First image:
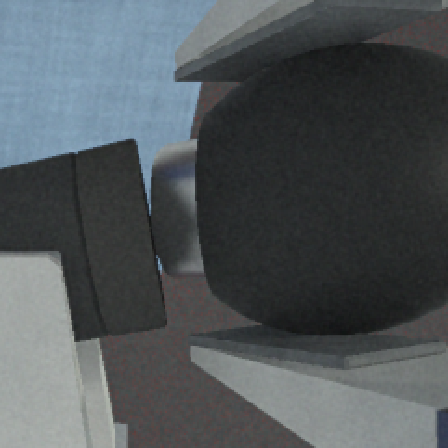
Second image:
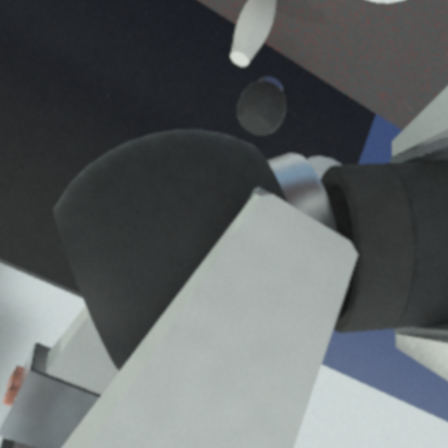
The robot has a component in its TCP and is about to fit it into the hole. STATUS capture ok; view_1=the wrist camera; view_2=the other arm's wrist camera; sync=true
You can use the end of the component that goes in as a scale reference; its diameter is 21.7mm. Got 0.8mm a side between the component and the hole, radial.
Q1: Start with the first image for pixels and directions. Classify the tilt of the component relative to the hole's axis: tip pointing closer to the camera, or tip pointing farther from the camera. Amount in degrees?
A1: 15° farther

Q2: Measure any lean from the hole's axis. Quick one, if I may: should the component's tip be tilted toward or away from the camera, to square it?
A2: Toward

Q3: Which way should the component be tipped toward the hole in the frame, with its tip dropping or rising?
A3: dropping

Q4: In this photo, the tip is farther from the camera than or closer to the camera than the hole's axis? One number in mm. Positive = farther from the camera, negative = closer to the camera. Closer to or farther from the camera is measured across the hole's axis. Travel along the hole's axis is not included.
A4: 7

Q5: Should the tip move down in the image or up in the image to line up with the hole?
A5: down
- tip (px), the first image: x=168, y=212
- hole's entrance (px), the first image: x=151, y=233
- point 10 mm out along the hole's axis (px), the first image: x=218, y=220
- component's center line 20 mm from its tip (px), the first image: x=300, y=199
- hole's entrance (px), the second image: x=332, y=251
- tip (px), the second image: x=311, y=212
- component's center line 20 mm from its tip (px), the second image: x=206, y=249
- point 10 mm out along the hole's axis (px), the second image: x=276, y=254
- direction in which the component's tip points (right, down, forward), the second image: [0.92, -0.35, 0.14]
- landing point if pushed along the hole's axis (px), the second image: x=328, y=211
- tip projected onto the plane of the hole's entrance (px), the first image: x=149, y=216
